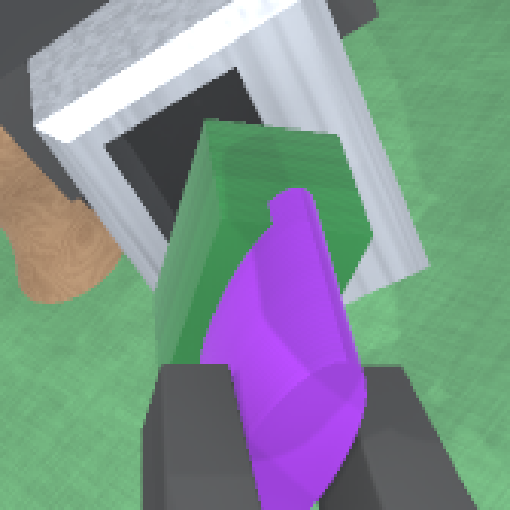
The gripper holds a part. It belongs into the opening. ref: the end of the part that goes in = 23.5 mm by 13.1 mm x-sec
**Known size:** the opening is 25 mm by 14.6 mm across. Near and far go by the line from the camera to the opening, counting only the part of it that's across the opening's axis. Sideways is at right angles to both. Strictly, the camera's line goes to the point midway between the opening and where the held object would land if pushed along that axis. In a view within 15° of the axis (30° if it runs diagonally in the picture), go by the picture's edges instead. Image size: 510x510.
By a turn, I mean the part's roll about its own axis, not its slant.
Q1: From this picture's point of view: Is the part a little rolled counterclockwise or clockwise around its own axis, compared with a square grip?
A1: clockwise
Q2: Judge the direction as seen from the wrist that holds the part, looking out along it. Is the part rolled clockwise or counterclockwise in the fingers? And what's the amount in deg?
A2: clockwise, 3°
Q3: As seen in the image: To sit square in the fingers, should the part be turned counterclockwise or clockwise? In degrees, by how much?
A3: counterclockwise, 3°
